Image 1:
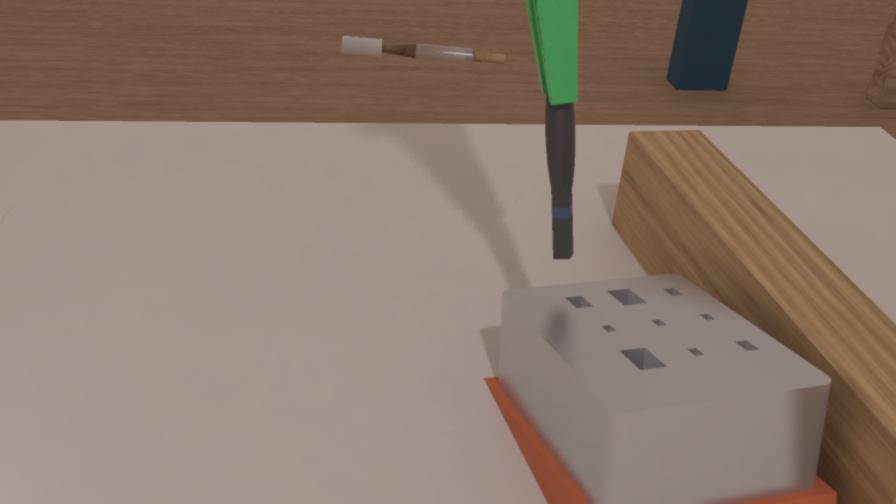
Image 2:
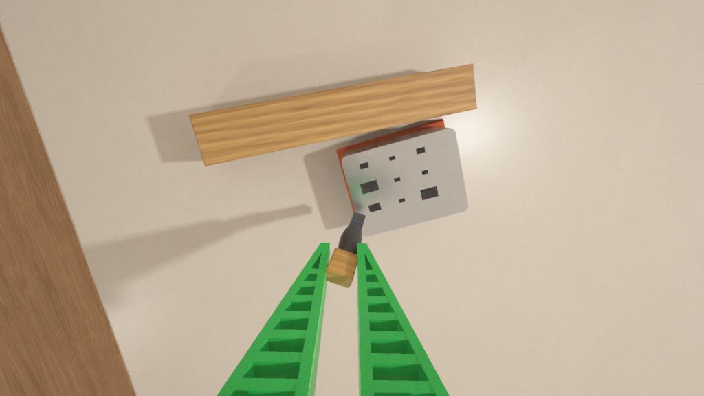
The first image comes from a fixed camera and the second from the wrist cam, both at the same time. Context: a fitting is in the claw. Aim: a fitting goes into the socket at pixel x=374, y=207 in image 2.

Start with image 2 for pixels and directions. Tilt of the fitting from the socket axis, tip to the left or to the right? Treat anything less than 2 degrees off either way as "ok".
Right

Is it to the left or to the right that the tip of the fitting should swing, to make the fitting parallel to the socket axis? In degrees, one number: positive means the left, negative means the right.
11

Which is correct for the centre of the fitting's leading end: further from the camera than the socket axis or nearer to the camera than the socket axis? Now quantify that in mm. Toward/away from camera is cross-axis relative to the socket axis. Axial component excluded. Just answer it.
0 mm

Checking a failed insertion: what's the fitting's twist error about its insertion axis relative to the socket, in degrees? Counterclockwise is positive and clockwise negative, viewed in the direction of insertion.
-33°

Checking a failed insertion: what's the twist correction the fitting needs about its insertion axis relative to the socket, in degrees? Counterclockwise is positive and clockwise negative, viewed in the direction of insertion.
33°
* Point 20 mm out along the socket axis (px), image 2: (378, 219)
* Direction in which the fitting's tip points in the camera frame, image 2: [0.15, -0.31, 0.94]
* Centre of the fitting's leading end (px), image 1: (563, 257)

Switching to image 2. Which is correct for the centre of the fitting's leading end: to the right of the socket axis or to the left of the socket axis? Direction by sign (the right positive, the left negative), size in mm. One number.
-10

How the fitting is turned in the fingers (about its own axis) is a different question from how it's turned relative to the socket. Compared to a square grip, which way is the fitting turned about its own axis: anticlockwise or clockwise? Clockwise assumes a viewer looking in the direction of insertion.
Clockwise
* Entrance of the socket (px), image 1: (579, 301)
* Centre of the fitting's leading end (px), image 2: (359, 216)
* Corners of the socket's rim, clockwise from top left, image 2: (368, 205), (379, 202), (381, 209), (370, 212)
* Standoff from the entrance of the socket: 8 mm
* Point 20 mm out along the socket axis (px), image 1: (584, 220)
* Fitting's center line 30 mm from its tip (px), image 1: (560, 131)
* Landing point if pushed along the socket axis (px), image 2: (358, 212)
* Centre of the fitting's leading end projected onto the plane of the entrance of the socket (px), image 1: (561, 287)
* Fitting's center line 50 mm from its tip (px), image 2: (343, 263)
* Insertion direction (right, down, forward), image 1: [-0.02, 0.94, 0.33]

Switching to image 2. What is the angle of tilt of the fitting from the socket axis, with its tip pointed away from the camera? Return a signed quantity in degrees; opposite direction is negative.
-1

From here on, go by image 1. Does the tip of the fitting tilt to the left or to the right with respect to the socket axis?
Right
